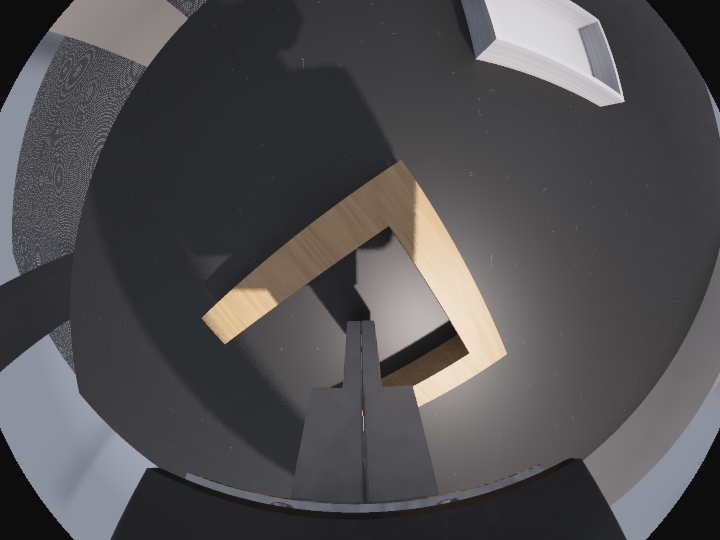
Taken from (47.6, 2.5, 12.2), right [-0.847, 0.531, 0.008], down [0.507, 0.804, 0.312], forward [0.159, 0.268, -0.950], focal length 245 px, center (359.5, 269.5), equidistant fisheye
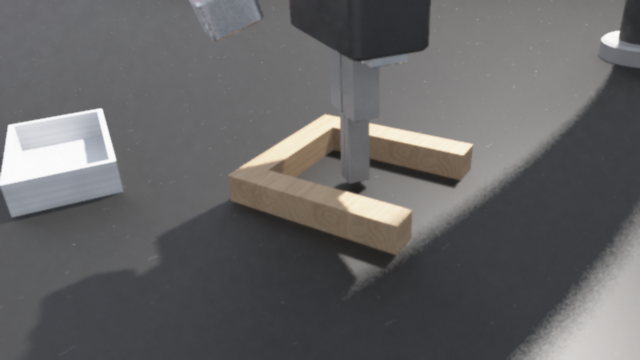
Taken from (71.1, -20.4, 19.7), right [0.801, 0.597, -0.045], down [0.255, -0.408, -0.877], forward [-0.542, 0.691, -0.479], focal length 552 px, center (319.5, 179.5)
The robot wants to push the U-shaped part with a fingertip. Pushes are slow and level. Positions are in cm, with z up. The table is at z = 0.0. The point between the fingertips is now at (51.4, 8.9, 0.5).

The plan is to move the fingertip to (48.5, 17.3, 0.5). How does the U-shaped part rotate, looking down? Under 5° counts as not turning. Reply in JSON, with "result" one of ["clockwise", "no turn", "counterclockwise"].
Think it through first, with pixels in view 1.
The push goes from (361, 332) to (456, 392).
In view 1, it goes mostly right.
The center of mass is at (381, 323). Projected to the push's height, it's at (380, 319).
The push's line passes below the center of mass.
Pushing right, below the center of mass, turns it counterclockwise.
Answer: {"result": "counterclockwise"}
